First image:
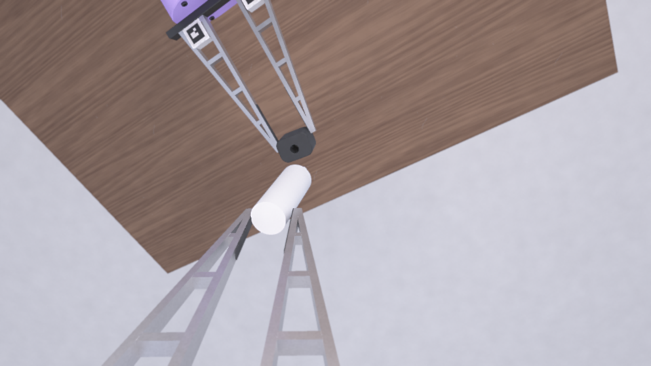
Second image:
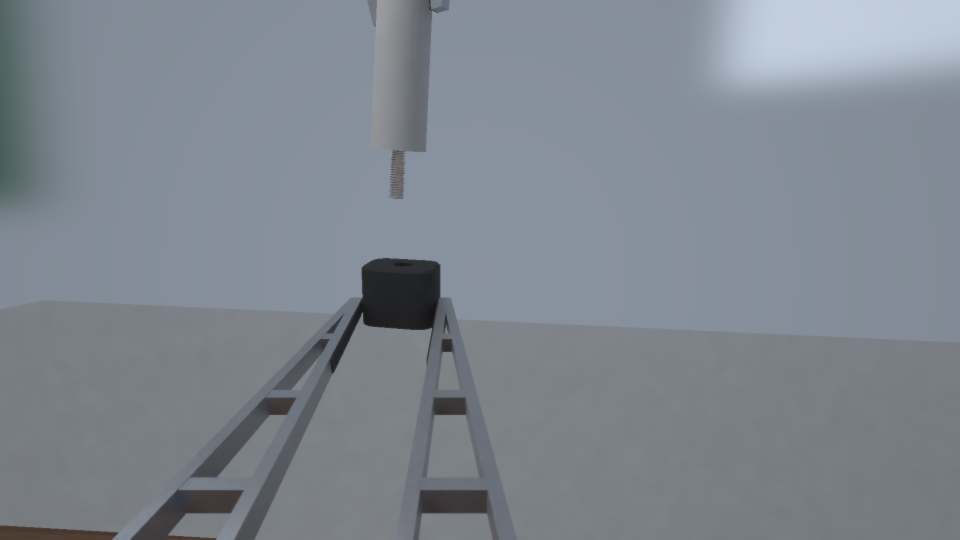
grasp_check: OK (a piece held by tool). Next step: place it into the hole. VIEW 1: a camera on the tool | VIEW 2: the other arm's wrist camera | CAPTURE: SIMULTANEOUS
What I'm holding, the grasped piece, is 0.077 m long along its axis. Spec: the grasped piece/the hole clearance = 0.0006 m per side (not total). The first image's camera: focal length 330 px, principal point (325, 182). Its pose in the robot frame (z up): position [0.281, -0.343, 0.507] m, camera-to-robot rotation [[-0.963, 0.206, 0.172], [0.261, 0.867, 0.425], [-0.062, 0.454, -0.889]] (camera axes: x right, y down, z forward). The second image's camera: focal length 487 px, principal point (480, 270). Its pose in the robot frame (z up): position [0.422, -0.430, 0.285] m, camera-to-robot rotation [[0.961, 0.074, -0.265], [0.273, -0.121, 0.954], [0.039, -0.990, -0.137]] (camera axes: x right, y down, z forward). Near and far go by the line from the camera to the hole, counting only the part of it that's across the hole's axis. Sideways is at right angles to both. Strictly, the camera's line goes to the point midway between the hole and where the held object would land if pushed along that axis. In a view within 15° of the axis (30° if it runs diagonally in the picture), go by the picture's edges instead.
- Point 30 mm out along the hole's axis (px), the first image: (286, 160)
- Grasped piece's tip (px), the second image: (396, 197)
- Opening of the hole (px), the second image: (403, 263)
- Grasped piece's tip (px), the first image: (302, 170)
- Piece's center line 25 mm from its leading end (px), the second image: (399, 132)
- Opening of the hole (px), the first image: (294, 149)
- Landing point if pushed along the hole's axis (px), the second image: (397, 256)
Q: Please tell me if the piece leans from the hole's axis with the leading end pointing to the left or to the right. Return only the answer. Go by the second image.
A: Left
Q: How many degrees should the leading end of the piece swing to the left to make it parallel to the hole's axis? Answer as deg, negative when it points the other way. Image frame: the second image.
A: -3.4
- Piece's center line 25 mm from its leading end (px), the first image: (294, 182)
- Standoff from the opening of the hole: 23.6 mm
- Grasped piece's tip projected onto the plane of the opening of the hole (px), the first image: (307, 160)
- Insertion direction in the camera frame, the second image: [-0.02, 0.97, 0.23]
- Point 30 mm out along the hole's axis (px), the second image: (402, 183)
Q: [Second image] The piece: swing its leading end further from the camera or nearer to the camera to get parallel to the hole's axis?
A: Nearer
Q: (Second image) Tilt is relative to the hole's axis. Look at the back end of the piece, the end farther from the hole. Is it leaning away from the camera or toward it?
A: Toward it
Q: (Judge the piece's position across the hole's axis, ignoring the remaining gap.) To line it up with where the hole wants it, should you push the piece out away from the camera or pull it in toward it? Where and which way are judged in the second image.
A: Pull in
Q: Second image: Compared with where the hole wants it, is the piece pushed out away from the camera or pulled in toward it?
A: Pushed out
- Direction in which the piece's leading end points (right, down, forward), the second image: [-0.09, 0.96, 0.27]
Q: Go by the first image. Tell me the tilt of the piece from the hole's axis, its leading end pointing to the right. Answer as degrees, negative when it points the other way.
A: 3.7
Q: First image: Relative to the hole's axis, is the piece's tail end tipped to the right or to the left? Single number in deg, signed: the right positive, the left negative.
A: -3.7
